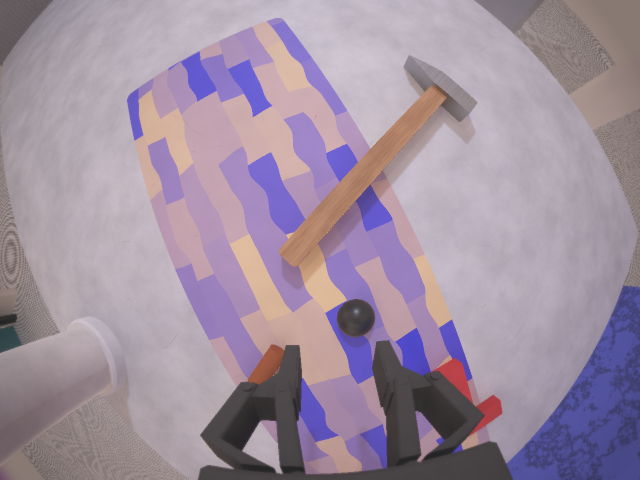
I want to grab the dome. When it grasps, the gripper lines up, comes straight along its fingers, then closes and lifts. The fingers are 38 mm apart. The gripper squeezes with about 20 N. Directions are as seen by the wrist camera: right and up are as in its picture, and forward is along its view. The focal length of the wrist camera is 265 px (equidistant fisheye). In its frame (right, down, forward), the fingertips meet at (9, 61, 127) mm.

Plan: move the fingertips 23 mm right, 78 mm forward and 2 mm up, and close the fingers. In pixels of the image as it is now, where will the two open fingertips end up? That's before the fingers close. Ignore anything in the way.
(336, 314) and (382, 311)

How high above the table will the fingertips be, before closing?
8 mm

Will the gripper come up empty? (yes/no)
no
